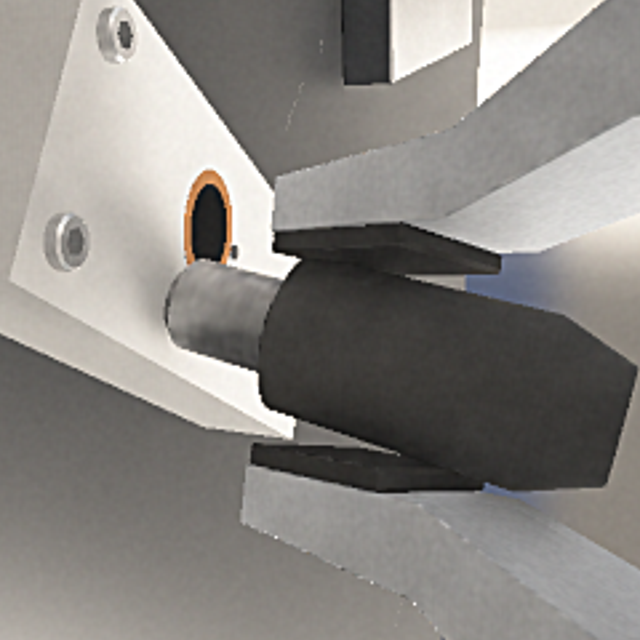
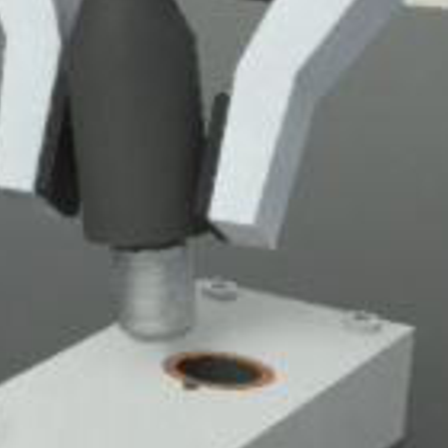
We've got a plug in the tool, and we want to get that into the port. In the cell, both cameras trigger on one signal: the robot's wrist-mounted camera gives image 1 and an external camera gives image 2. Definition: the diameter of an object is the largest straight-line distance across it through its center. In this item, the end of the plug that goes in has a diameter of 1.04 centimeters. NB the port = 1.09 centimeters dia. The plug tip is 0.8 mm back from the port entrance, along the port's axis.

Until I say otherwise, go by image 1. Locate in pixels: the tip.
[181, 300]
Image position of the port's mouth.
[209, 228]
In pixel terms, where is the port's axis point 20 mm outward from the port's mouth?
[371, 233]
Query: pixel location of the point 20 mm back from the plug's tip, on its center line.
[347, 348]
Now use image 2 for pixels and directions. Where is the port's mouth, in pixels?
[218, 370]
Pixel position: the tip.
[159, 335]
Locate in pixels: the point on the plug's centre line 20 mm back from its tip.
[144, 186]
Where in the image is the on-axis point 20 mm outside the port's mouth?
[231, 219]
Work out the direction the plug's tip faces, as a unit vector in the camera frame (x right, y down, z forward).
[0.12, 0.99, 0.12]
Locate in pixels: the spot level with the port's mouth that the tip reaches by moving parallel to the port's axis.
[158, 341]
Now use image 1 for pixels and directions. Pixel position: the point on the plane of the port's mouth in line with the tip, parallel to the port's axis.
[175, 300]
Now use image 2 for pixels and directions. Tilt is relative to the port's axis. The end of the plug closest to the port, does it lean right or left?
It leans right.
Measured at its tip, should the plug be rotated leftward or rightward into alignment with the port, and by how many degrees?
Leftward, 10°
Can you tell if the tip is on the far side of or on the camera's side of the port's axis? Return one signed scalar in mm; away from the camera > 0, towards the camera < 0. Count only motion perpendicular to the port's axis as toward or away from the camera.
9.0
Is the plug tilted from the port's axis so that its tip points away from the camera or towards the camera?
Towards
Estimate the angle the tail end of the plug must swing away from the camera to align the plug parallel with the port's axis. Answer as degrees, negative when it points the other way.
-4
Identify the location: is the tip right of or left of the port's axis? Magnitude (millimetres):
7.8 mm left
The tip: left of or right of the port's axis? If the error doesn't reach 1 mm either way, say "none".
Left
